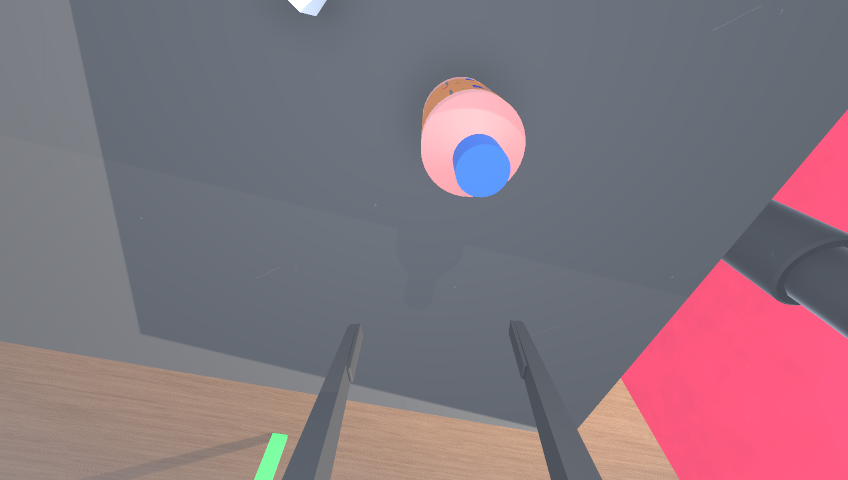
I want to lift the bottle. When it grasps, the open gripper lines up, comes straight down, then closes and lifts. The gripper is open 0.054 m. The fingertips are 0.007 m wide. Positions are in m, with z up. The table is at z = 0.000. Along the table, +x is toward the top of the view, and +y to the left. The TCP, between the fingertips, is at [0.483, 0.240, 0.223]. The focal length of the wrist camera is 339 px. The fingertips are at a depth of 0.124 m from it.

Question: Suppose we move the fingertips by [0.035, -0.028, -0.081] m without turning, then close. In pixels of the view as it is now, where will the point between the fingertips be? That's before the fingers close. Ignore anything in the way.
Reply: [487, 165]

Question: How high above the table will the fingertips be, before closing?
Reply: 0.142 m

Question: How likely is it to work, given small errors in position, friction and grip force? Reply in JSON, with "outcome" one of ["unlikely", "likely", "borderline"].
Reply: {"outcome": "likely"}

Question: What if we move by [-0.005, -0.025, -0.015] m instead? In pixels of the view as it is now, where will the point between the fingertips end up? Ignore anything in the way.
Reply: [494, 311]

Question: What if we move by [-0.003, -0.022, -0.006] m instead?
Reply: [492, 323]

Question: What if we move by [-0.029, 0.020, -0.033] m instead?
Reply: [393, 321]

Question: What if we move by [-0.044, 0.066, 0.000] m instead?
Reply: [280, 402]

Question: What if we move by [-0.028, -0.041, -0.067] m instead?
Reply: [502, 280]

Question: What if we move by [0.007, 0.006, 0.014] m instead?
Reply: [416, 345]

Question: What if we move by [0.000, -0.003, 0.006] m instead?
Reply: [443, 341]
